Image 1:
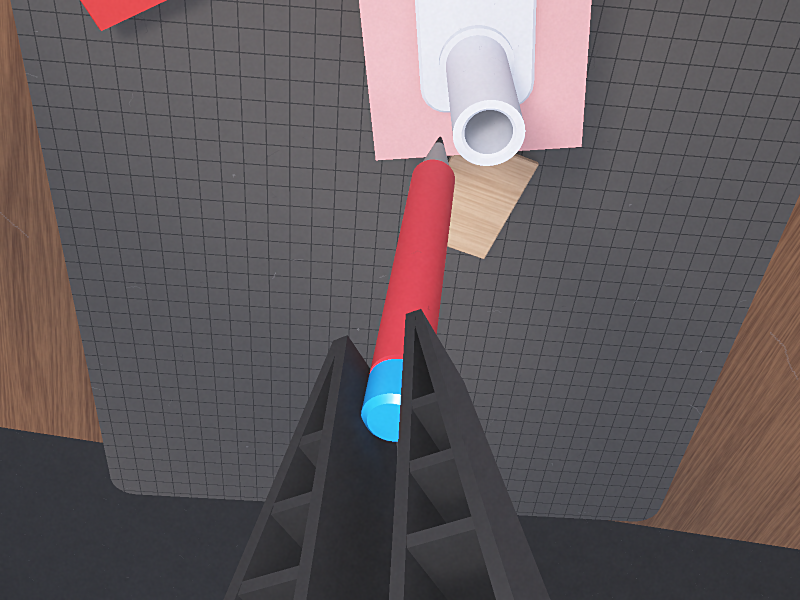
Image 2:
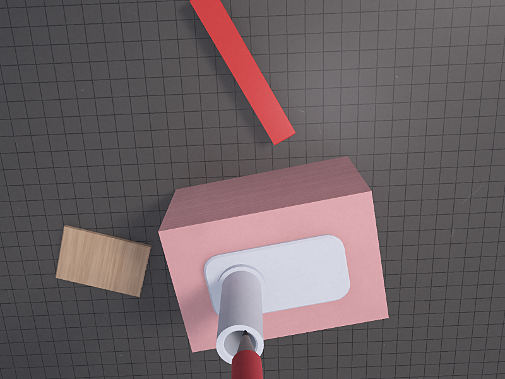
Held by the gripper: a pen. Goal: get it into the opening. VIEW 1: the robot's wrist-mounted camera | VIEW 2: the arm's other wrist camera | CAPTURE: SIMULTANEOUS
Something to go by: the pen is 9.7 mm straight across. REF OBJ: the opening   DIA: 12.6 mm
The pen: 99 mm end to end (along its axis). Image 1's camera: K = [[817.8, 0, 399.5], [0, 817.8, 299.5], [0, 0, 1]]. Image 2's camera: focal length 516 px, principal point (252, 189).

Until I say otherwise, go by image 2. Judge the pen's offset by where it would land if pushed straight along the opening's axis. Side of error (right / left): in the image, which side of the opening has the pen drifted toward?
Right
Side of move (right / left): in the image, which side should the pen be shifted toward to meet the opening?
Left
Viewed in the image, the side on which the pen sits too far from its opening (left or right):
Right
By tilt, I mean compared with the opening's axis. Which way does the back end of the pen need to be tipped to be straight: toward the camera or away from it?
The back end needs to be tipped away from the camera.
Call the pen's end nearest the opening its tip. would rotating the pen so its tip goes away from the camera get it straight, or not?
no
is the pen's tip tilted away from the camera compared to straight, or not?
yes
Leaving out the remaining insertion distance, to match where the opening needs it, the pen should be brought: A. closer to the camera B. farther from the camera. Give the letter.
B
